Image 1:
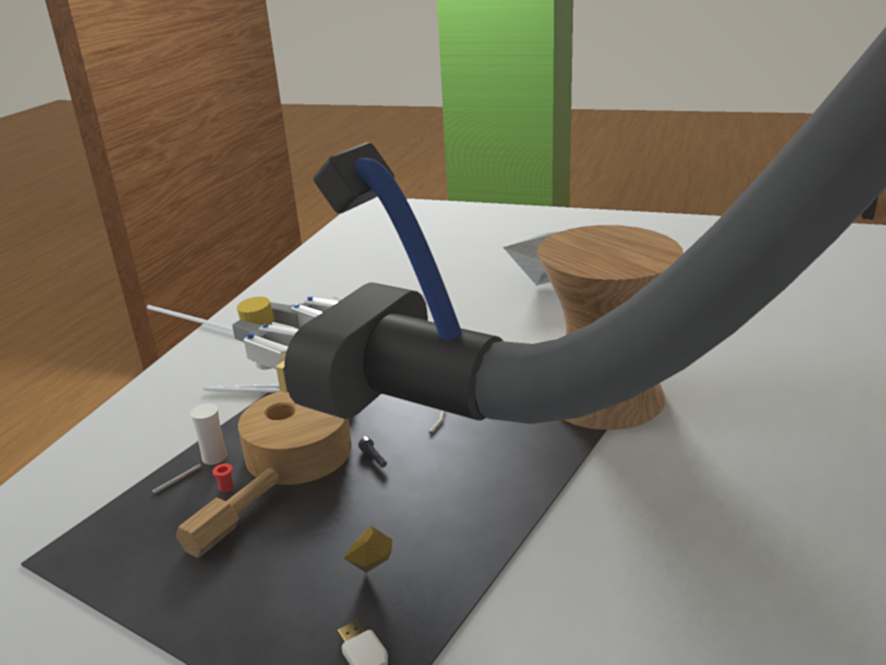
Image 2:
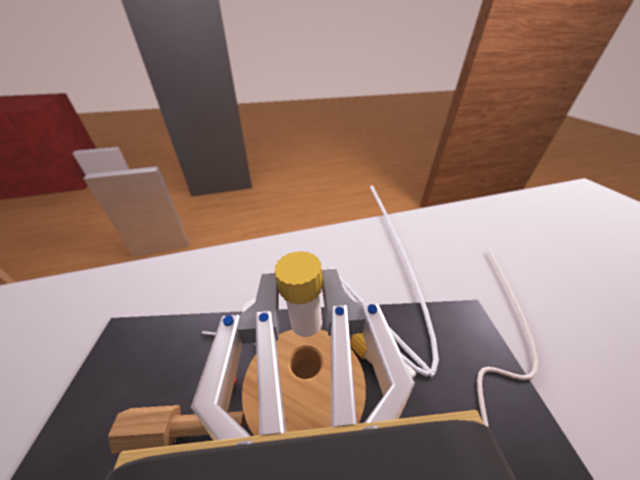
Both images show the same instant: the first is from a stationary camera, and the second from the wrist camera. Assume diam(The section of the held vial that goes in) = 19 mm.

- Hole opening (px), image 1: (280, 411)
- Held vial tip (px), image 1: (268, 363)
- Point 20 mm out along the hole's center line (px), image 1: (276, 388)
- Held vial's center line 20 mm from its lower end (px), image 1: (262, 340)
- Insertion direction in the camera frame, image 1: [0.06, 0.88, 0.47]
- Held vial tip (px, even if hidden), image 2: (306, 323)
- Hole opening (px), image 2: (305, 362)
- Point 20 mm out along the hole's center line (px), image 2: (305, 347)
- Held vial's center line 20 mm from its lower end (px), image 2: (303, 303)
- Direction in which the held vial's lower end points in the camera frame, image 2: [0.06, 0.77, 0.64]
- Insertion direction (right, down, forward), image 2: [-0.01, 0.76, 0.65]
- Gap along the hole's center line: 39.3 mm
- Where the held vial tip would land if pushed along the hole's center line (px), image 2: (307, 354)
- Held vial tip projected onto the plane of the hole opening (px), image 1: (276, 408)
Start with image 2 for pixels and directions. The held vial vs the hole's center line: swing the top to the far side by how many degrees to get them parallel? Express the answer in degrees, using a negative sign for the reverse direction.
-1
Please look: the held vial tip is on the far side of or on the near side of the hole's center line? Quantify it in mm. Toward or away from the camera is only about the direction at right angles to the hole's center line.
5.5 mm to the far side
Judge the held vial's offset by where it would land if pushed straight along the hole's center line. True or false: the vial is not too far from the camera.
False
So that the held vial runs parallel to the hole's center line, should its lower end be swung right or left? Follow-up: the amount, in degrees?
4° left
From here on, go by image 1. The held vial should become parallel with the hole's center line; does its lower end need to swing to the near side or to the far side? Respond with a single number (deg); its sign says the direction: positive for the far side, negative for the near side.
-1
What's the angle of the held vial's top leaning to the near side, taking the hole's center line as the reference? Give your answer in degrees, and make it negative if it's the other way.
1
